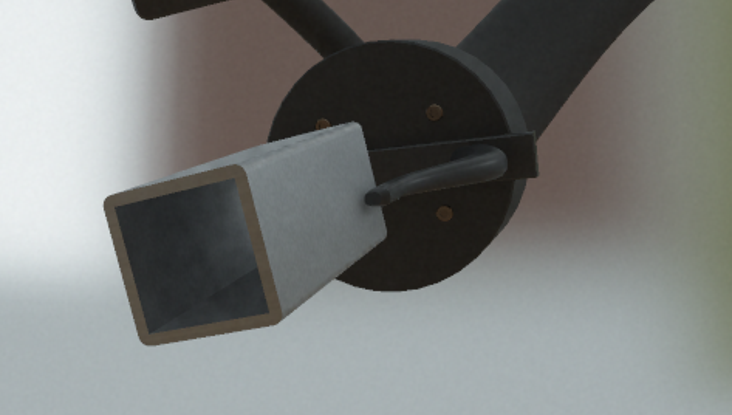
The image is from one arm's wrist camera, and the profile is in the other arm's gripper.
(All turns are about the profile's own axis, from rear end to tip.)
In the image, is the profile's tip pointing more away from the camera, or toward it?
Toward
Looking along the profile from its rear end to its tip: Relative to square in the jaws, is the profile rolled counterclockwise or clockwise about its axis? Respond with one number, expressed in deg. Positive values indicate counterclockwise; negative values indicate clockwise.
-7
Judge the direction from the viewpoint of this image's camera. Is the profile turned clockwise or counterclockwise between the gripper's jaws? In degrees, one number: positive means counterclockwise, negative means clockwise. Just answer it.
7
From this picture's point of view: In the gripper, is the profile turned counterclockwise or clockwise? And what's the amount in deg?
Counterclockwise, 7 degrees
